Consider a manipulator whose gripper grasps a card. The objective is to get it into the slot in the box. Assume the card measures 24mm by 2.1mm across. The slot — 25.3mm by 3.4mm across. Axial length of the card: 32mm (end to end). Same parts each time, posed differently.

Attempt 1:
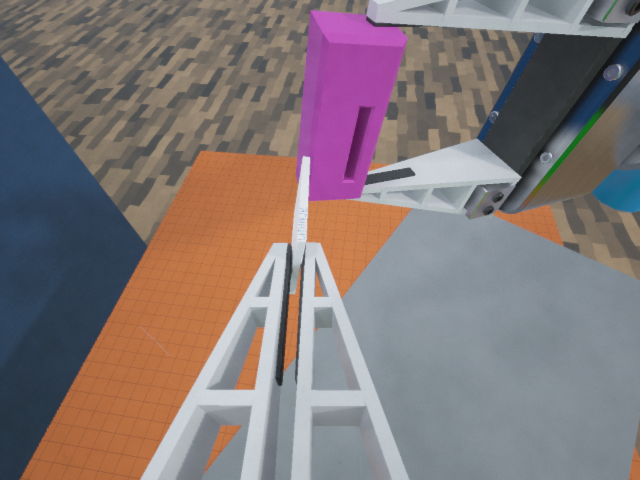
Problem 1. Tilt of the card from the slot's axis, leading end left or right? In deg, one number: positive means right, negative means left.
12
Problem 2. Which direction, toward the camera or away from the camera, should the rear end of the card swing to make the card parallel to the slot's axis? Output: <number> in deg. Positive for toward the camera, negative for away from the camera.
-5
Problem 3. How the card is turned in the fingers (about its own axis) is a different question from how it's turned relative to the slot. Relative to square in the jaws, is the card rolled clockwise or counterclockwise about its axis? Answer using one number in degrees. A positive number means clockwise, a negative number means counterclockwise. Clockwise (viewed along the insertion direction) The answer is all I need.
10
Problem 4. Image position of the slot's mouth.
(356, 148)
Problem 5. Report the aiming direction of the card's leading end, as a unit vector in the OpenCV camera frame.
[0.01, -0.77, 0.64]
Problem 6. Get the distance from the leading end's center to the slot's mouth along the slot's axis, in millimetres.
0.8

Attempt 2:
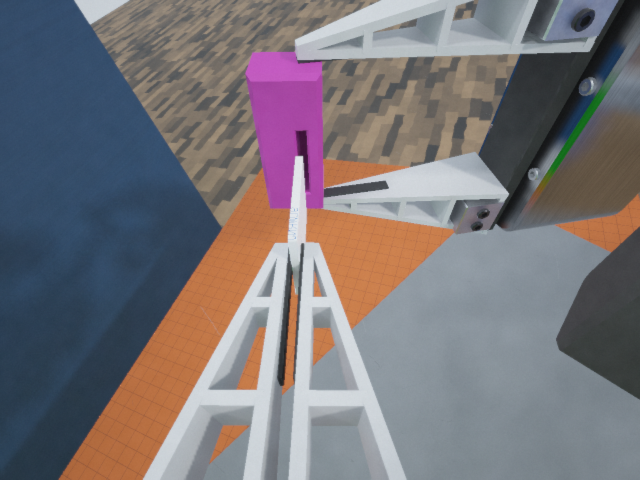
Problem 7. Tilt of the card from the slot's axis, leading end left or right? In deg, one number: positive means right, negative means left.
0
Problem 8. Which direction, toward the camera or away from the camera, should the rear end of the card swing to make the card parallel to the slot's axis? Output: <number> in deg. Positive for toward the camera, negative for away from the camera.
0
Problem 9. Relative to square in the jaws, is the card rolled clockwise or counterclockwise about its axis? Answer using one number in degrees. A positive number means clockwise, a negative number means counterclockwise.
0
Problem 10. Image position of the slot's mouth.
(303, 165)
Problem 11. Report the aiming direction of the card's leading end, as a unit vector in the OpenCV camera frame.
[0.01, -0.77, 0.64]
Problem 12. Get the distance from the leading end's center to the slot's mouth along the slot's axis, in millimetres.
11.4

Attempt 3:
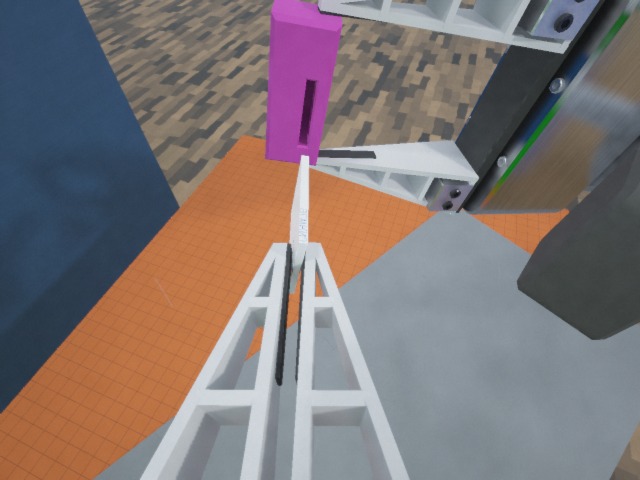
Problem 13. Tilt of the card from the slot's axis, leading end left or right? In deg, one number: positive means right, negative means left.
-1
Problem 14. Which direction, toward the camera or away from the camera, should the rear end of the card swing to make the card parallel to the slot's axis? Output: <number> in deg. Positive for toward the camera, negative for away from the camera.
1
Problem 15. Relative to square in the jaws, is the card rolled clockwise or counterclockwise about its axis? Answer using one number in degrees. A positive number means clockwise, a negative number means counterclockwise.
12
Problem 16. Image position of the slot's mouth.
(306, 116)
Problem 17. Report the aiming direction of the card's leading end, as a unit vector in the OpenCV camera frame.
[-0.01, -0.78, 0.62]
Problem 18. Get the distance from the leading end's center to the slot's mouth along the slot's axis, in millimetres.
29.6

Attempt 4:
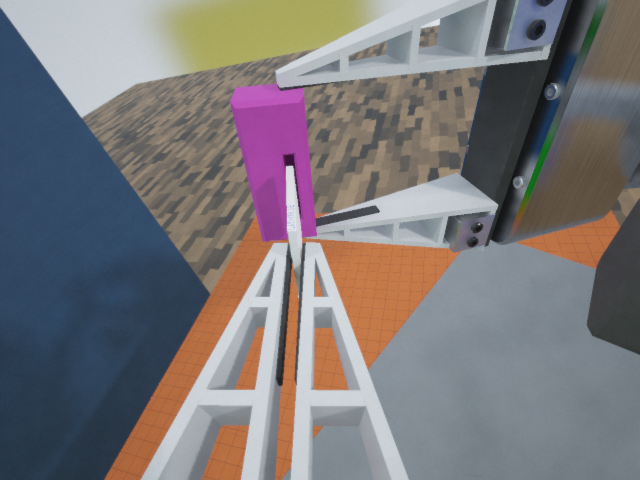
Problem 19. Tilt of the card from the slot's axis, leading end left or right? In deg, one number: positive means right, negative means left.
0
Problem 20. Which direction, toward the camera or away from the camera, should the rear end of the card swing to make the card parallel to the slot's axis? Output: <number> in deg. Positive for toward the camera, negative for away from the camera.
0
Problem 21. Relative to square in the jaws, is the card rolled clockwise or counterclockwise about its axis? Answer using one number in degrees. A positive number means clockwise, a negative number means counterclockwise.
-3
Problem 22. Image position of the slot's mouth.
(293, 190)
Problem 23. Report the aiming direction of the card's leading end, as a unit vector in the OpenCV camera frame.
[-0.09, -0.64, 0.77]
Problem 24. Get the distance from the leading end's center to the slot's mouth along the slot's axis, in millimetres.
4.9

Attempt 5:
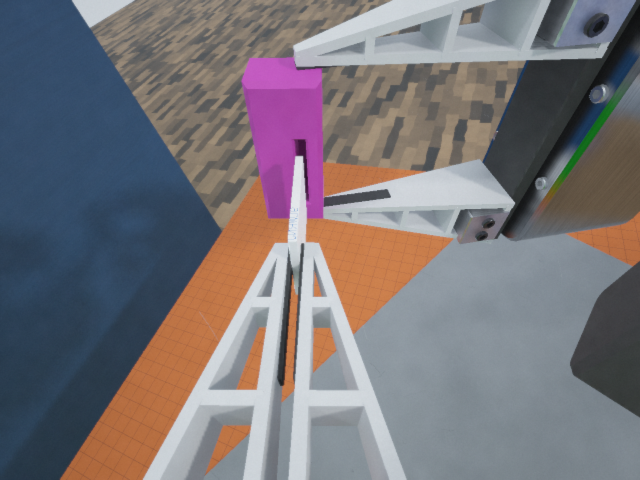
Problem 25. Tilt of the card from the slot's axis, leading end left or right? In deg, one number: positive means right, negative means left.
0
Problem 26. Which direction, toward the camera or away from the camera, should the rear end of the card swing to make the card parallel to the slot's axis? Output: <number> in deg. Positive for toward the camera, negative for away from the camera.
0
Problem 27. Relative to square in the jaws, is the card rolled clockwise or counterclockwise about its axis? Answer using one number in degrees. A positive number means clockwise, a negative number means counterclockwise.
0
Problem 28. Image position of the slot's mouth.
(302, 174)
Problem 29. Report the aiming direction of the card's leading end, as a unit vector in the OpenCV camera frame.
[0.01, -0.77, 0.64]
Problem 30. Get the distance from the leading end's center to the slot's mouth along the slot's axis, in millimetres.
5.5

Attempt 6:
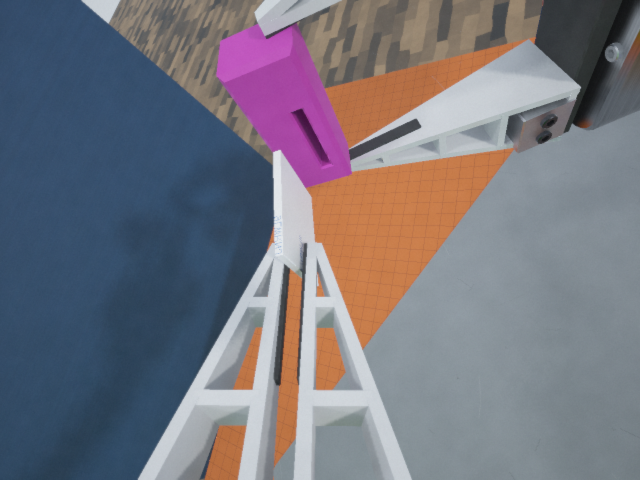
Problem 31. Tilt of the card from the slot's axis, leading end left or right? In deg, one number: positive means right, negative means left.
0
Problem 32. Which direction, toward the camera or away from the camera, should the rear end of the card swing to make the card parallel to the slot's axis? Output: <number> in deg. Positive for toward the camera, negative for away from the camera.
0
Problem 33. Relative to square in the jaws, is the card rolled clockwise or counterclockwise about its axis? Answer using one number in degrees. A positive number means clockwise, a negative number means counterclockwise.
-18
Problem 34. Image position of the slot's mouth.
(313, 142)
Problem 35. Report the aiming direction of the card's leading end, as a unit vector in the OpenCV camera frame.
[-0.08, -0.88, 0.47]
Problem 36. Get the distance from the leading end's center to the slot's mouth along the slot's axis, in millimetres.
10.3

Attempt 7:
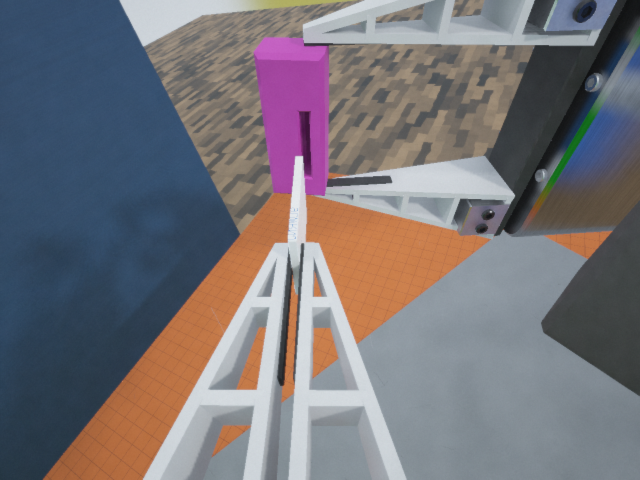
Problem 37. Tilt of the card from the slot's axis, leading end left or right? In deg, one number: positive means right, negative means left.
-7
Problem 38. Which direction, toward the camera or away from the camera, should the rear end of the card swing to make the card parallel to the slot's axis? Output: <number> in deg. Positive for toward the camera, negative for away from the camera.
2
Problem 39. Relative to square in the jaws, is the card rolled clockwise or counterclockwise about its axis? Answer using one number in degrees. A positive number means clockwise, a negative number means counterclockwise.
0
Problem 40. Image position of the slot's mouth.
(305, 147)
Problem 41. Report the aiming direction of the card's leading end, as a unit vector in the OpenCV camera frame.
[0.01, -0.77, 0.64]
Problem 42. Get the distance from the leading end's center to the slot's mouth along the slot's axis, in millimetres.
18.9

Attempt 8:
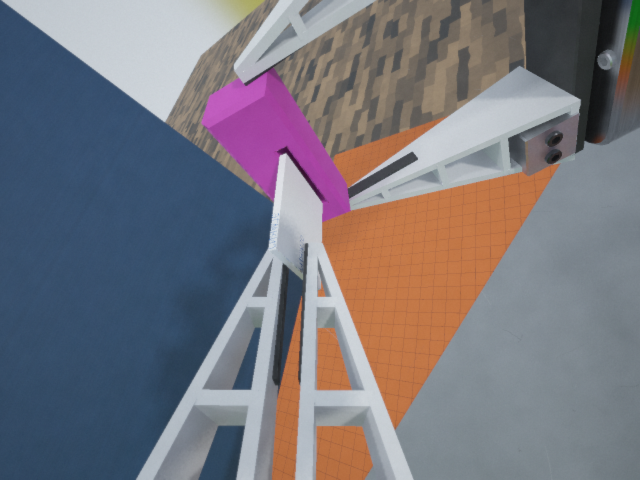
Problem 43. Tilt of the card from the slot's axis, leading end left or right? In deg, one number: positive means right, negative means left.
4
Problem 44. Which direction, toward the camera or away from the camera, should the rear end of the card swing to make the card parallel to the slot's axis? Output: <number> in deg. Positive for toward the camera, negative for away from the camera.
5
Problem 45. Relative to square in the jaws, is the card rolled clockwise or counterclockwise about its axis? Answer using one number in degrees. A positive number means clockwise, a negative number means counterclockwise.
-25
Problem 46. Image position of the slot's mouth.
(303, 179)
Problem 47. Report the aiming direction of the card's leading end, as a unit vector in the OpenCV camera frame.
[0.02, -0.83, 0.55]
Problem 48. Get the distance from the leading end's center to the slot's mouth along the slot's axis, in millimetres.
0.9
